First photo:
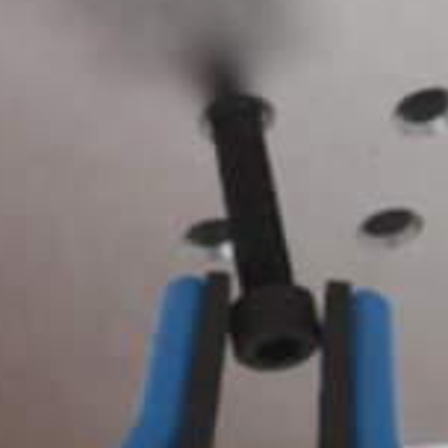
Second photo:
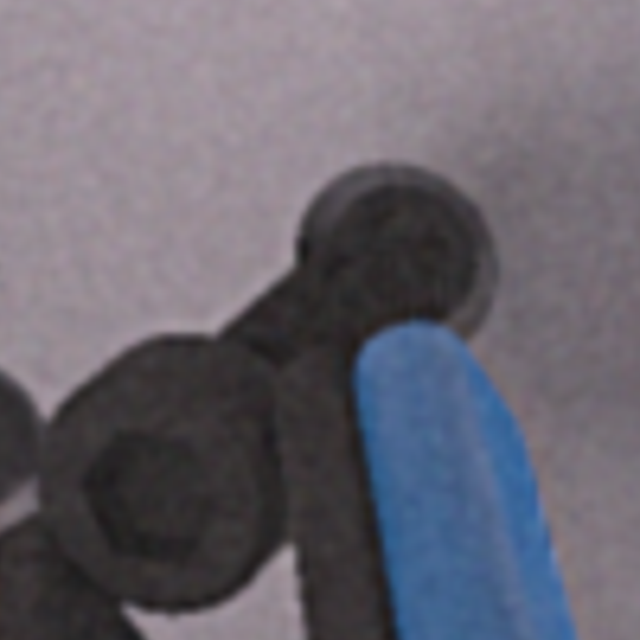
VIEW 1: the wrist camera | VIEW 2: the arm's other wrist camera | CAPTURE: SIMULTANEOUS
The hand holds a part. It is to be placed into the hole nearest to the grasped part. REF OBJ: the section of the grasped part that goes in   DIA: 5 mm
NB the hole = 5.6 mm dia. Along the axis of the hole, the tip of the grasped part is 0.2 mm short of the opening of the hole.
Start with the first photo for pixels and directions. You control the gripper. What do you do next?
It's lined up and straight, so push it straight in.
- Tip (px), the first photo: (235, 120)
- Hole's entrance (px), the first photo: (236, 120)
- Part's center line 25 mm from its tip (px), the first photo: (278, 346)
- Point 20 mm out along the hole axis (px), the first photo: (269, 295)
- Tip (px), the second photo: (398, 267)
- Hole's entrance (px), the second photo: (395, 264)
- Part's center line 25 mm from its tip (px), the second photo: (153, 494)
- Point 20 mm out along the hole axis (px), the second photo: (207, 436)
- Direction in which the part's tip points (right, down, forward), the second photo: [0.38, -0.26, 0.89]
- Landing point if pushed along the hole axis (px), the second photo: (399, 266)
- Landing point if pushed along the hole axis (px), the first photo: (235, 119)
